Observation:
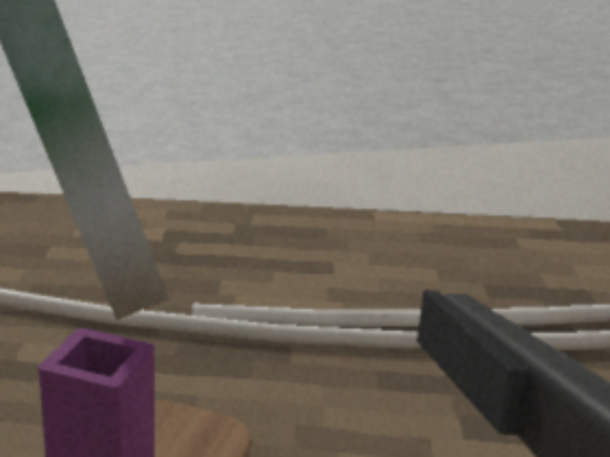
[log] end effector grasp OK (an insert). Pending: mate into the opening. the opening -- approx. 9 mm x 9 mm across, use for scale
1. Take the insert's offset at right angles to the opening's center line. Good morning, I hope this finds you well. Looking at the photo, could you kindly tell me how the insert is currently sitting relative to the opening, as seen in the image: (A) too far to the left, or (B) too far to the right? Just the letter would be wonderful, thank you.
B

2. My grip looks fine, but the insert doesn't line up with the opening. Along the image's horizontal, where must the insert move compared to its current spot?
To the left of it.

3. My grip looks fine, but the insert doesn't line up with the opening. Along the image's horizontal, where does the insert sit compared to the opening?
To the right of it.

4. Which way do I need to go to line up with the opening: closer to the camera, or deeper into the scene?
Closer to the camera.

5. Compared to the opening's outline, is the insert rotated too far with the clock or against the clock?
against

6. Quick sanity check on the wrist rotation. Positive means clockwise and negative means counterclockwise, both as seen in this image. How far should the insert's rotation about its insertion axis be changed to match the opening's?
34°

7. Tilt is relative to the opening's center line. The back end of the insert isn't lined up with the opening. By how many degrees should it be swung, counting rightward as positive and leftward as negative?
+19°
